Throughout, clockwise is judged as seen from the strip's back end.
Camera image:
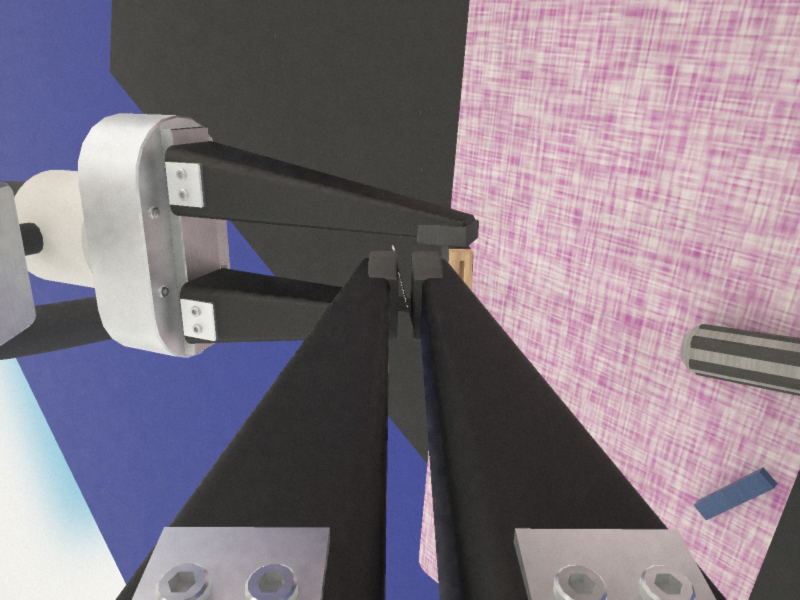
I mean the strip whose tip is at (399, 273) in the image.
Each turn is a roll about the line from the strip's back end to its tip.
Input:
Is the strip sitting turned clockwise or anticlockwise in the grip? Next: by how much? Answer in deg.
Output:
15° anticlockwise
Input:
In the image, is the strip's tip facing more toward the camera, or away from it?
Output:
away
